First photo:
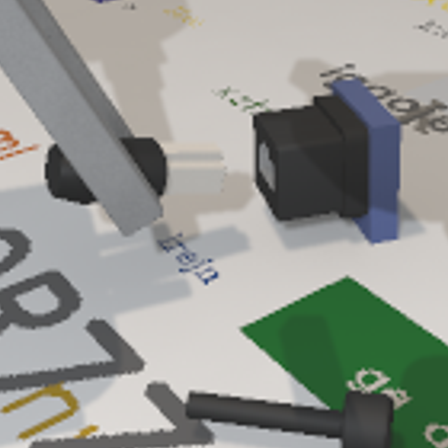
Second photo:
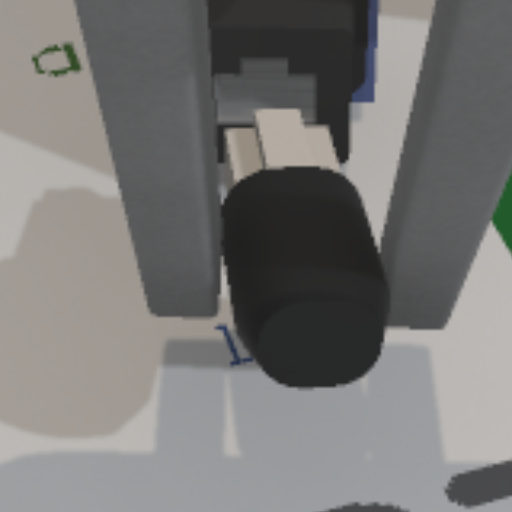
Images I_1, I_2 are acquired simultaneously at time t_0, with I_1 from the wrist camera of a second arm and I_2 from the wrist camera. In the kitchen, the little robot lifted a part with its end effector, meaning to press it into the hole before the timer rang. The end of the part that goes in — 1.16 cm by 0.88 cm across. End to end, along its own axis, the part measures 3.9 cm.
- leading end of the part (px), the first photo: [214, 167]
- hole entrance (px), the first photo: [265, 166]
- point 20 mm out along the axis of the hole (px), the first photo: [184, 179]
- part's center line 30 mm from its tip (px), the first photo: [92, 170]
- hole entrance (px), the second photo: [265, 99]
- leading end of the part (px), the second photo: [275, 153]
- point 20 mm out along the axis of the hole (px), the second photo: [257, 213]
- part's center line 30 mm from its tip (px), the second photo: [308, 294]
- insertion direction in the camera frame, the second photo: [0.05, -0.82, 0.57]
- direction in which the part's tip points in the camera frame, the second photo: [-0.10, -0.66, 0.74]
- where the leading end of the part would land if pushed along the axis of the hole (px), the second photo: [279, 80]
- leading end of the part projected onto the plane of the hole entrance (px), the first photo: [267, 159]

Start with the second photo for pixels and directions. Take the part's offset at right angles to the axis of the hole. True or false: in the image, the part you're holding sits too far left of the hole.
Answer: False

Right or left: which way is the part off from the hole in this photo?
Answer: It's off to the right.

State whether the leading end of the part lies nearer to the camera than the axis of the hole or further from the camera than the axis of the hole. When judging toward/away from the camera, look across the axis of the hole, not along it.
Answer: nearer

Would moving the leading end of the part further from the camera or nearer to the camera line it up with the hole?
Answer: further

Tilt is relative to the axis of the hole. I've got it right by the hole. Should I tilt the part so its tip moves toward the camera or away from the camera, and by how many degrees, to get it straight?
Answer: Tip toward the camera, 14°

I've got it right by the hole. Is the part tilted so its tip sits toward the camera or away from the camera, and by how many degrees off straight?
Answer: Tip away from the camera, 14°

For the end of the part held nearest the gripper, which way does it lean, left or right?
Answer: right

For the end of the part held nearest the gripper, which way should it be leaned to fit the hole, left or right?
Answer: left

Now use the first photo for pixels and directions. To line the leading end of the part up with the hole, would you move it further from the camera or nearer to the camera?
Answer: further

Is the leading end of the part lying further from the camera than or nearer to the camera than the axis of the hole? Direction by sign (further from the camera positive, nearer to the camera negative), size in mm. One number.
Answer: -2.9
